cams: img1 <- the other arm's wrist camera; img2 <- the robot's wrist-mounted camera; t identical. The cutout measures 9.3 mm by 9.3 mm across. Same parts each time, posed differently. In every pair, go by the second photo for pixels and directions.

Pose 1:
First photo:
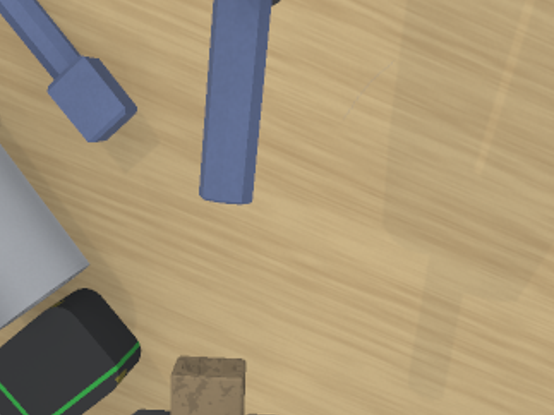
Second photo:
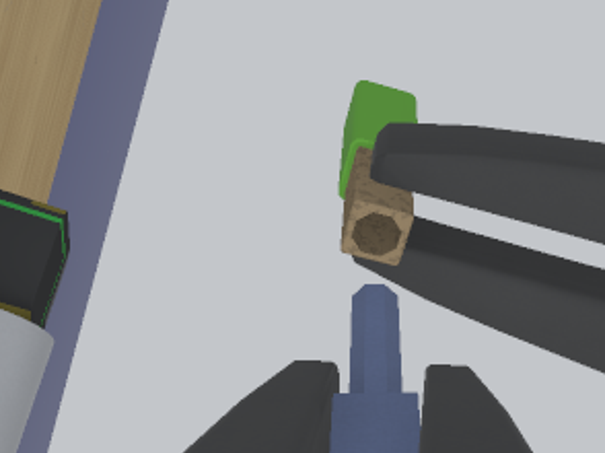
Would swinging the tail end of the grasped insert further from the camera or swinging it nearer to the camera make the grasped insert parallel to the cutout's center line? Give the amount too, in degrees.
3° further
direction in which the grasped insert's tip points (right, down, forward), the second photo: [-0.08, -0.56, 0.83]

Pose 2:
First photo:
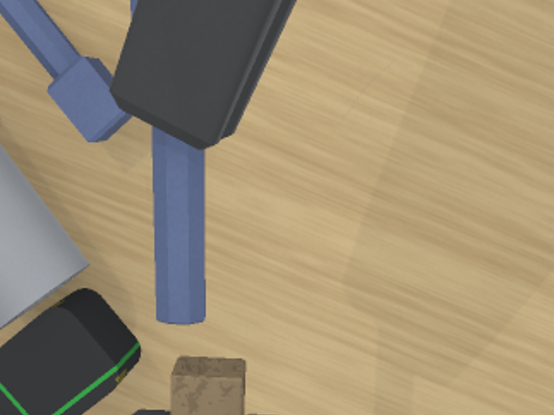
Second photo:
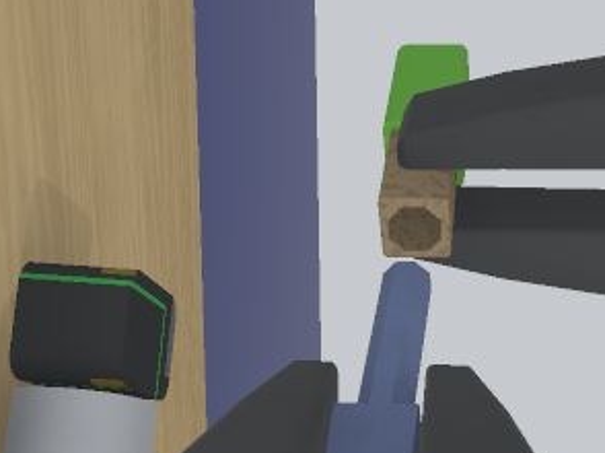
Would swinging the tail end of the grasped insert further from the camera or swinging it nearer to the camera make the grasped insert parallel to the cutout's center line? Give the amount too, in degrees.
2° nearer
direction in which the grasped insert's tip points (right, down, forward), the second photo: [0.06, -0.69, 0.72]

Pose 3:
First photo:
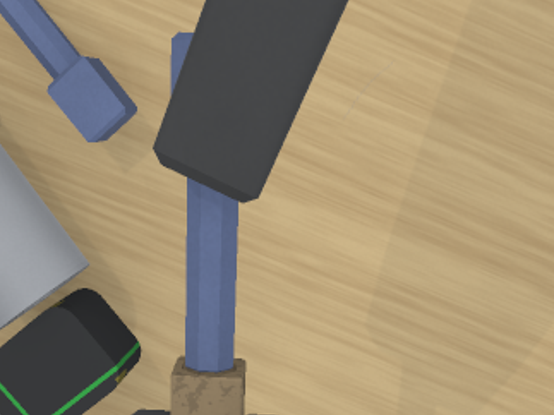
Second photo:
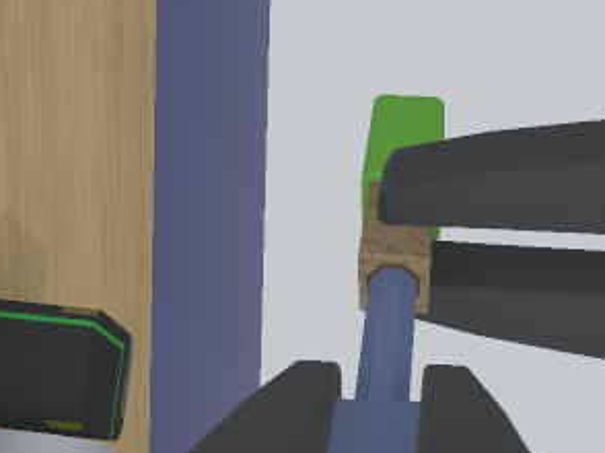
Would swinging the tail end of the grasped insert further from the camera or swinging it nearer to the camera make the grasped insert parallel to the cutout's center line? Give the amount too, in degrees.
0°
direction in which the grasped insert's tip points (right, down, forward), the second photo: [0.00, -0.65, 0.76]
